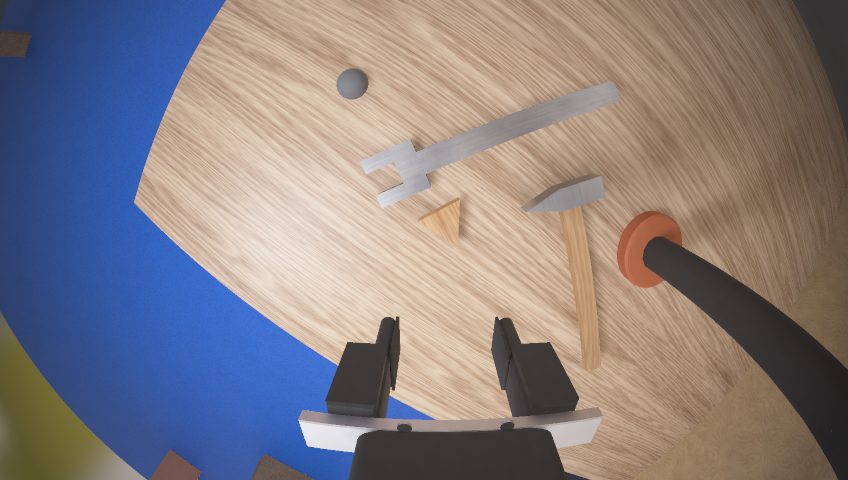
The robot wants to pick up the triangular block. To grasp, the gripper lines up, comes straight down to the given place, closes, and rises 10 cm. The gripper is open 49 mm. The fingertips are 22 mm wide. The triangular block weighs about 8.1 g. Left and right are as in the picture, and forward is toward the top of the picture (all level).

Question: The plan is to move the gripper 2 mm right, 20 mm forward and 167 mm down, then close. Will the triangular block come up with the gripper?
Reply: Yes.
